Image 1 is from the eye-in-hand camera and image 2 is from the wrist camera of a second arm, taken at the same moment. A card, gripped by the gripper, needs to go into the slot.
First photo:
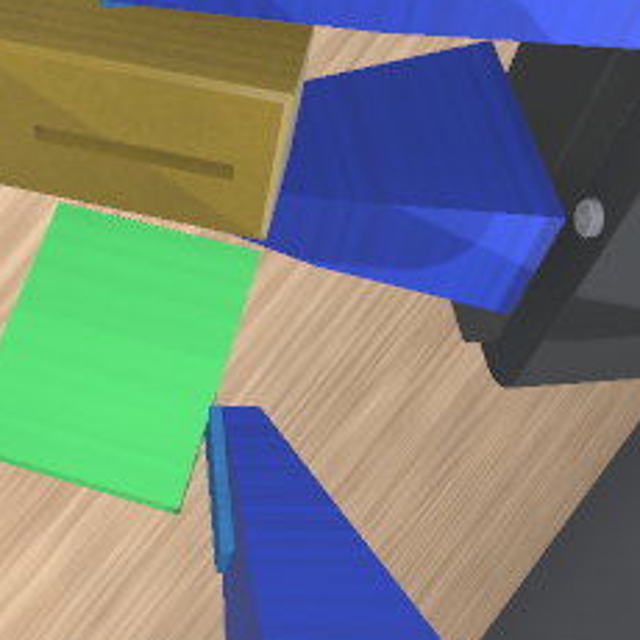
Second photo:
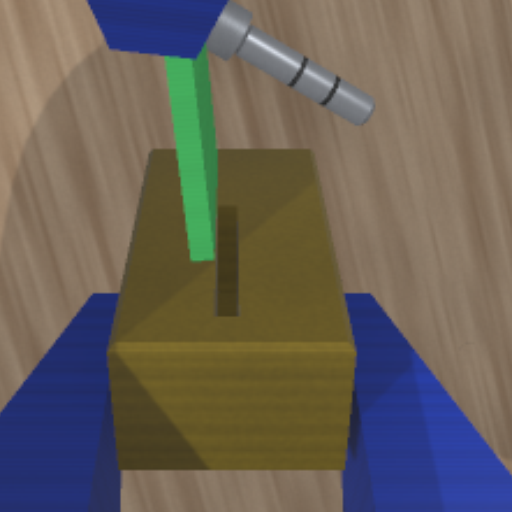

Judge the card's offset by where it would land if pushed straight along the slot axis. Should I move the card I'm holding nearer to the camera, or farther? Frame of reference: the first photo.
I should move it nearer.
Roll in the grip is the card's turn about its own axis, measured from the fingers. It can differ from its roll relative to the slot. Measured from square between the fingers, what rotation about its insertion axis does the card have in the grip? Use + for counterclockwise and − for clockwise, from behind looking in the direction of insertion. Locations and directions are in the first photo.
3.7°
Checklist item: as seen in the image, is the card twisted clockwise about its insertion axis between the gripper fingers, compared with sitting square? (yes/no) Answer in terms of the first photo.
No
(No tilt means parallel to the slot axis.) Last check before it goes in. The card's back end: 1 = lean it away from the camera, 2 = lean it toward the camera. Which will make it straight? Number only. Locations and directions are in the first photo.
2
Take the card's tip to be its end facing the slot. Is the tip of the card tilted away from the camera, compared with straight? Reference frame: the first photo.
No
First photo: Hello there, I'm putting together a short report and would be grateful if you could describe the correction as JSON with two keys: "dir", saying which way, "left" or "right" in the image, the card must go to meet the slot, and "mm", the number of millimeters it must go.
{"dir": "left", "mm": 5.9}
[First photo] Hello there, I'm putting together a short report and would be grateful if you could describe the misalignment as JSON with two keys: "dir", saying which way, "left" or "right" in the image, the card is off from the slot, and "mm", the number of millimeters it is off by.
{"dir": "right", "mm": 5.9}
